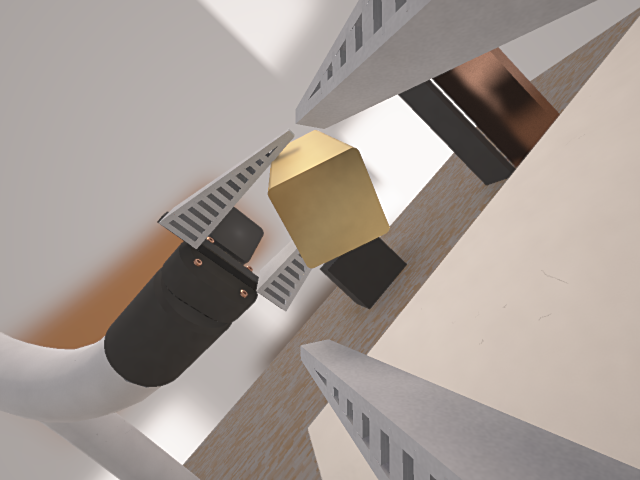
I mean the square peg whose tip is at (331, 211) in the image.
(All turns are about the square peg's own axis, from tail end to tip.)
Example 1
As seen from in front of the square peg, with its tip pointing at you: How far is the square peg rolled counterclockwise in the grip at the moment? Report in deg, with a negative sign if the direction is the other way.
-21

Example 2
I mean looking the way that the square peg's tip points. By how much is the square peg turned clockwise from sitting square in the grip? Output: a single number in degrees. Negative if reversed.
-21
